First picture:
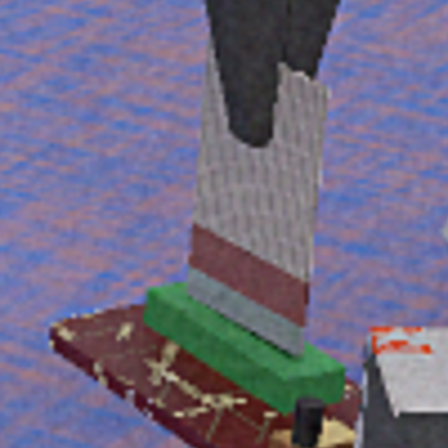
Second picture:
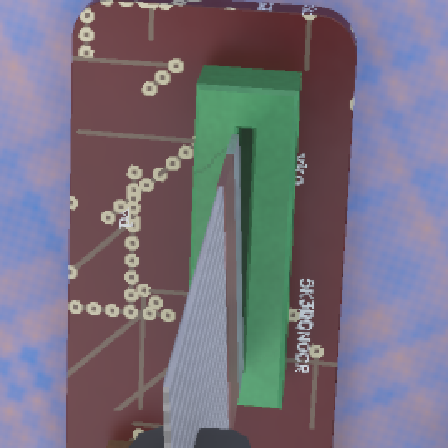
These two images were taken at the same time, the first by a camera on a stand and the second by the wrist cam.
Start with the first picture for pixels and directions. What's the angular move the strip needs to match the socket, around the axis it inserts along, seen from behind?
3 degrees clockwise
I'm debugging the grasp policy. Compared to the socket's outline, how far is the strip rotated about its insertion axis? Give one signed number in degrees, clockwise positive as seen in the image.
-3°
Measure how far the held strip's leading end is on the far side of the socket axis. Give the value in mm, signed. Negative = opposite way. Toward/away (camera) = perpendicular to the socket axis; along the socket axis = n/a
-0.2
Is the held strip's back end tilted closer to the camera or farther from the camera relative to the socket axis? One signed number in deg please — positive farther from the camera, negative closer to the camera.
0
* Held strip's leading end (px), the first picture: [243, 324]
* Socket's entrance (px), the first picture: [244, 324]
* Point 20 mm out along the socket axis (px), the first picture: [257, 176]
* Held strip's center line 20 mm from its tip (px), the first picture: [256, 176]
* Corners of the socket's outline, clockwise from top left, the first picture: [187, 292], [196, 291], [303, 358], [294, 360]
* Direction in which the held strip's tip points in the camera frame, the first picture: [-0.04, 0.87, 0.49]
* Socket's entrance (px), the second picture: [239, 252]
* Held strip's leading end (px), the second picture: [237, 253]
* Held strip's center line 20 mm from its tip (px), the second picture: [206, 396]
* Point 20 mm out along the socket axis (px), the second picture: [209, 394]
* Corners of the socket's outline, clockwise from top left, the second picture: [237, 129], [252, 130], [241, 370], [227, 369]
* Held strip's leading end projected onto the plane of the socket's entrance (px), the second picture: [237, 253]
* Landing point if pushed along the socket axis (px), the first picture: [243, 325]
